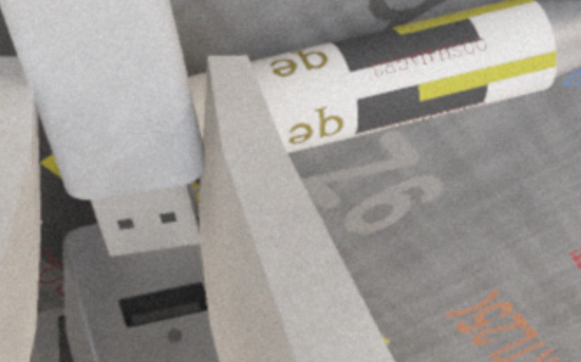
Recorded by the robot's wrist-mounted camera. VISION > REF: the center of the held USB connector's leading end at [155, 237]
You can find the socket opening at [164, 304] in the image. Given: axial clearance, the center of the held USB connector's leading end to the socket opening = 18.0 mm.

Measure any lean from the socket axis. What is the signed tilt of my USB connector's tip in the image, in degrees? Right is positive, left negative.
14°
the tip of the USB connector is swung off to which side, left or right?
right
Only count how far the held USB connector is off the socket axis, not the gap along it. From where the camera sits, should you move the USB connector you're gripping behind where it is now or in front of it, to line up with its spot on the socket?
Behind
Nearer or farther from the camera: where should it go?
farther
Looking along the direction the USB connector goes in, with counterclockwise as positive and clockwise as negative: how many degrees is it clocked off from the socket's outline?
-14°
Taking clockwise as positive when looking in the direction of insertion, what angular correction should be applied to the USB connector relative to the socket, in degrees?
-14°
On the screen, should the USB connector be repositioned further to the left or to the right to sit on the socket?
It should be repositioned further to the right.
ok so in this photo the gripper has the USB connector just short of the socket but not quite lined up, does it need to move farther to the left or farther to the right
farther to the right
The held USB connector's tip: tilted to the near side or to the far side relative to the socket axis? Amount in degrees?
Near side, 8°
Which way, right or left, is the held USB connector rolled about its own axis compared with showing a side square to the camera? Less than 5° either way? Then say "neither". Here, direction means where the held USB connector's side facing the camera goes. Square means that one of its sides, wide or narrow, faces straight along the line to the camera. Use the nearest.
Left
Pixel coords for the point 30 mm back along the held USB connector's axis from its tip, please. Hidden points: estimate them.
[102, 59]
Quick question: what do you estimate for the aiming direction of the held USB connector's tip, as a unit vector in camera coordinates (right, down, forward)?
[0.24, 0.68, 0.70]
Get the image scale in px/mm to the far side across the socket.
6.3
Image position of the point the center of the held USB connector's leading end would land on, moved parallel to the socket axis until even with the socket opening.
[150, 308]
